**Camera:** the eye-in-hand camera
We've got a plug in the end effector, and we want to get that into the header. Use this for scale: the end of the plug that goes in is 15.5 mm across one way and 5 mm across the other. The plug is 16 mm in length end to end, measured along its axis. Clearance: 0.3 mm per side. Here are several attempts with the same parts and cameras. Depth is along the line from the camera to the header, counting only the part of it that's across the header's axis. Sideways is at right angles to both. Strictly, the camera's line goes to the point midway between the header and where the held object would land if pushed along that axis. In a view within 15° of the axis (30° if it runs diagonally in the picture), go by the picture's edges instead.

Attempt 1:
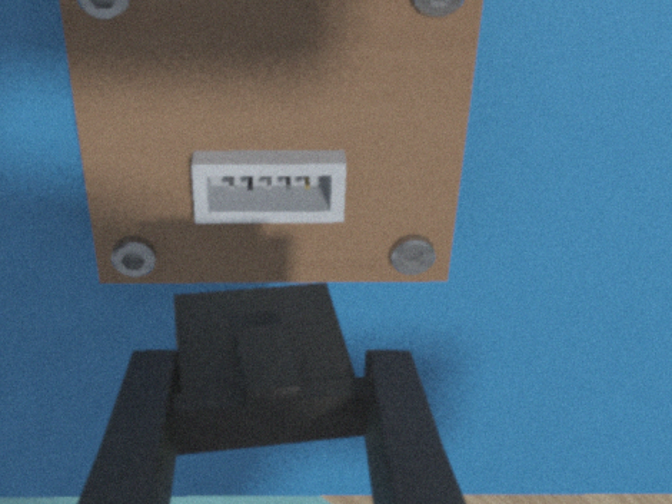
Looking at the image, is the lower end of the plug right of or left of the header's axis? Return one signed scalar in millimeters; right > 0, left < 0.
-2.0

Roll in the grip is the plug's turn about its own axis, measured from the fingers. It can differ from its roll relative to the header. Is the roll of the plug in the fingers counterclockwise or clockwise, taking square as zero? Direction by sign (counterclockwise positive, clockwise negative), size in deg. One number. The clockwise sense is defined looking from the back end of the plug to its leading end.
-1

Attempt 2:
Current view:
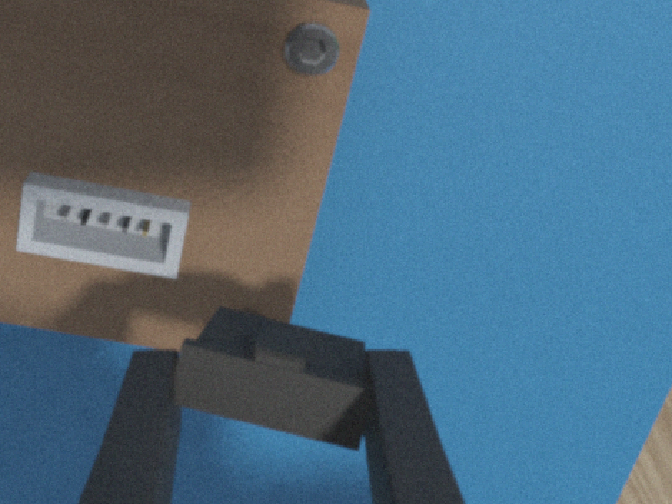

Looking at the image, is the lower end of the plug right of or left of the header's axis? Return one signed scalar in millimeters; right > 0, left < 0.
22.3

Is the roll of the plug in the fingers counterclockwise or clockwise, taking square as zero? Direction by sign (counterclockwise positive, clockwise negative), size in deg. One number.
-12

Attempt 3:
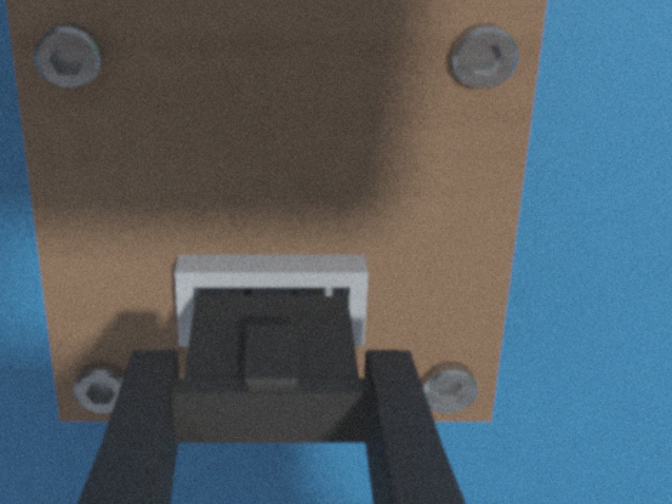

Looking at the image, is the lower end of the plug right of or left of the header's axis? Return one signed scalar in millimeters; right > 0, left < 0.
0.0

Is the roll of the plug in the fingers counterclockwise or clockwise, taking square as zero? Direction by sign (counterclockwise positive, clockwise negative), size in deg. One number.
0

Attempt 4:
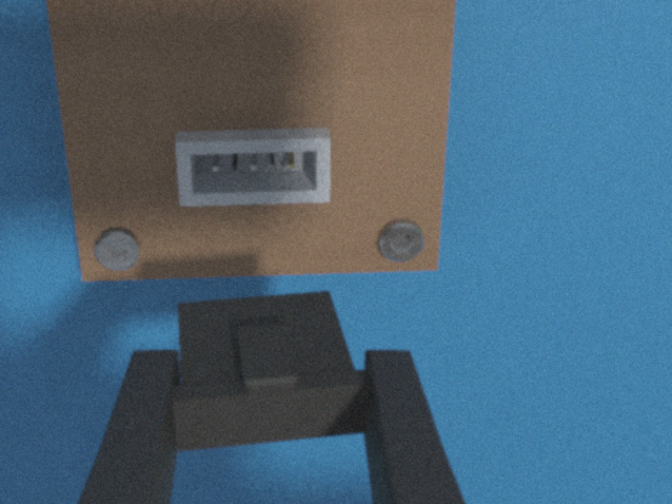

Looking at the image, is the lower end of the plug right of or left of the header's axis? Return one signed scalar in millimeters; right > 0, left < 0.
-0.2

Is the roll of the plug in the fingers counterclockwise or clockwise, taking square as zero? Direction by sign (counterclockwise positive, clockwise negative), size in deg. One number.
1

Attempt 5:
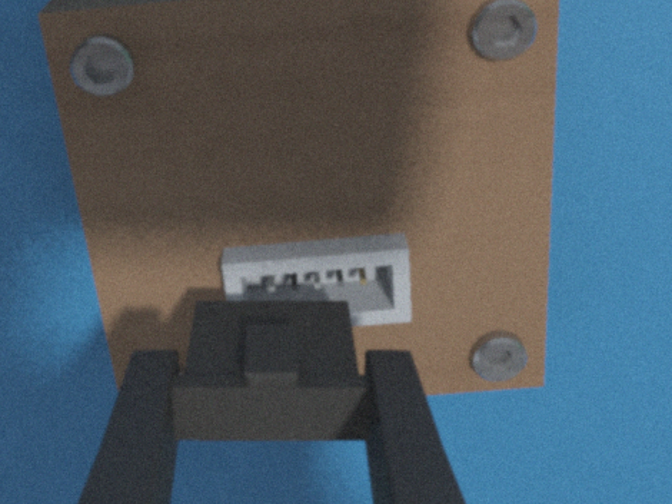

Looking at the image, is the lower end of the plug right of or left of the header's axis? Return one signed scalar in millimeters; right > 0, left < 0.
-5.0

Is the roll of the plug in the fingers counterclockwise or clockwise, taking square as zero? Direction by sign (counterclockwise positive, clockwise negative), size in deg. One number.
0

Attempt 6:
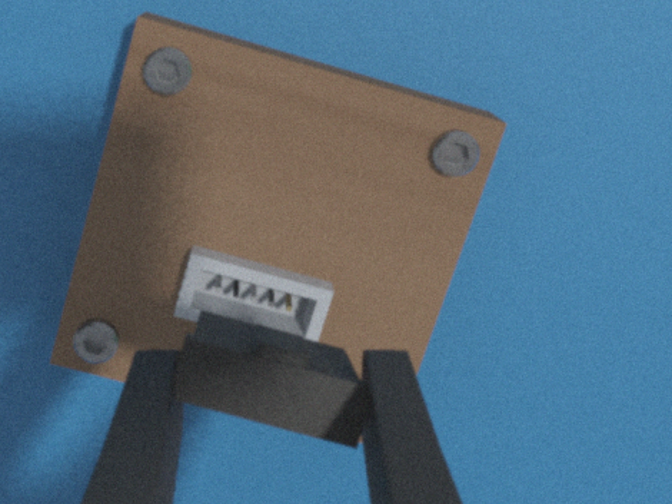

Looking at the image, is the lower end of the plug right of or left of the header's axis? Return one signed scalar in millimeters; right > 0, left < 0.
1.4

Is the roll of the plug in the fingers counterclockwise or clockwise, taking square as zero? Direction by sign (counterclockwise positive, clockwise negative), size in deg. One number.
-16

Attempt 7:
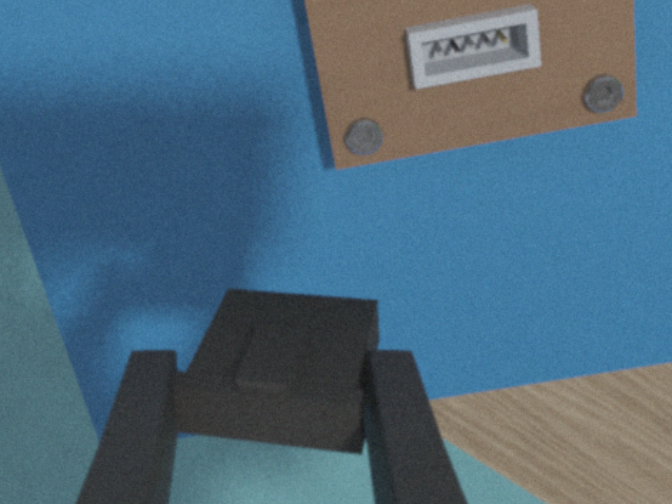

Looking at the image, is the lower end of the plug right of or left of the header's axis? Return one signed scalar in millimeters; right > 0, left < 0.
-30.0

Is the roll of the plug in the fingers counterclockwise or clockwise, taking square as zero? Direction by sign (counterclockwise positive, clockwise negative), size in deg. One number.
5

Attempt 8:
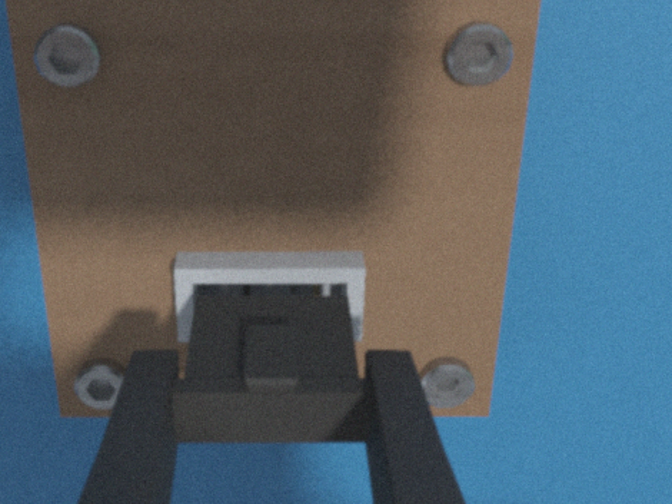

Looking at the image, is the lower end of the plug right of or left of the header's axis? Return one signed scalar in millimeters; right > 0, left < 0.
0.2

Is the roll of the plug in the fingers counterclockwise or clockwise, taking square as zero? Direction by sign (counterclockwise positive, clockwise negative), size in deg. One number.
0
